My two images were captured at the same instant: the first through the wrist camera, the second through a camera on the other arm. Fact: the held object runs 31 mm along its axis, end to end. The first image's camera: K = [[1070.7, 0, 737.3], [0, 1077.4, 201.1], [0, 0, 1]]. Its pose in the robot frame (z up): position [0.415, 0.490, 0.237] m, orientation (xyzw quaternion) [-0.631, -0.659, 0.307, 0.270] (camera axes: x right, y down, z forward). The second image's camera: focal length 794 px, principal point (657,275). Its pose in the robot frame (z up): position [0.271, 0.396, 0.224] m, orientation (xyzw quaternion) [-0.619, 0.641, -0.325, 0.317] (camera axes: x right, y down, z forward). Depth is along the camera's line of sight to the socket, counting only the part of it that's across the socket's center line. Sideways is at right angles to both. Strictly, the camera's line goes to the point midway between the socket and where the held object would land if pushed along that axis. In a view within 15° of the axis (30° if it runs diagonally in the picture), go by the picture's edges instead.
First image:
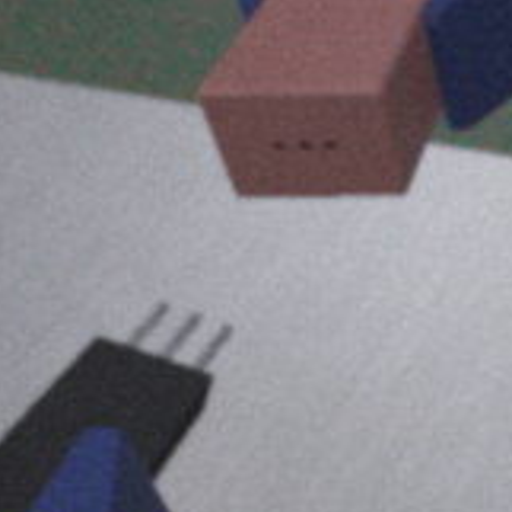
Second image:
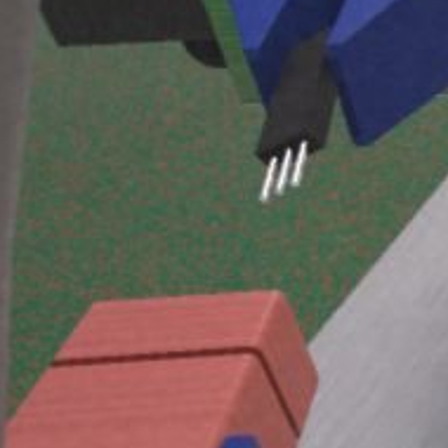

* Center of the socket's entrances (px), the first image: (305,147)
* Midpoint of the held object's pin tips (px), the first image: (196,318)
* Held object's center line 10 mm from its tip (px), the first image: (135,393)
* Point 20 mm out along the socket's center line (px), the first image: (230,284)
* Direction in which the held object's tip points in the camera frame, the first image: [-0.01, -0.45, 0.89]
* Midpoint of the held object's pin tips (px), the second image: (279,191)
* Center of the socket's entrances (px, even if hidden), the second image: (212,343)
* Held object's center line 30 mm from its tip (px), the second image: (316,49)
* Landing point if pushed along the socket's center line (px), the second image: (207,331)
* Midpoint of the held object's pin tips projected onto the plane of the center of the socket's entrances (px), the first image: (299,134)
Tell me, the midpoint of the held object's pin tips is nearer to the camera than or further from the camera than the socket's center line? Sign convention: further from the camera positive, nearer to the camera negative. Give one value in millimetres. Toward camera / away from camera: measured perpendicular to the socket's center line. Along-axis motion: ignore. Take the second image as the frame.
-1.4
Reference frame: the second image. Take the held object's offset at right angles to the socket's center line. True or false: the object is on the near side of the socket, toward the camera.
True
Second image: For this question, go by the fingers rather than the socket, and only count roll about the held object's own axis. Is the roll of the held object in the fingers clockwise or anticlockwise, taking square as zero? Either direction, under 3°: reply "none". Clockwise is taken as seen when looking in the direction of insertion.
Clockwise
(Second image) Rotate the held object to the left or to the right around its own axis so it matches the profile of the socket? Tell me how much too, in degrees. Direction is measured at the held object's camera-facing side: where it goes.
Right, 25°
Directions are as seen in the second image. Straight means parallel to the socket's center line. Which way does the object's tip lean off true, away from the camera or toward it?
Away
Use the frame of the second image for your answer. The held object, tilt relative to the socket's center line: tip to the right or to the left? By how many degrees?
Right, 8°
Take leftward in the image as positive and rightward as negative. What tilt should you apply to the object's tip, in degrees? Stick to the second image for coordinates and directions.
8°
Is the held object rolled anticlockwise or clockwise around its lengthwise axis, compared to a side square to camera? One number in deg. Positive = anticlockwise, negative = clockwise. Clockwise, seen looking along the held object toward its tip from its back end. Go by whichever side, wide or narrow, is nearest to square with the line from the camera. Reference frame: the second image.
+36
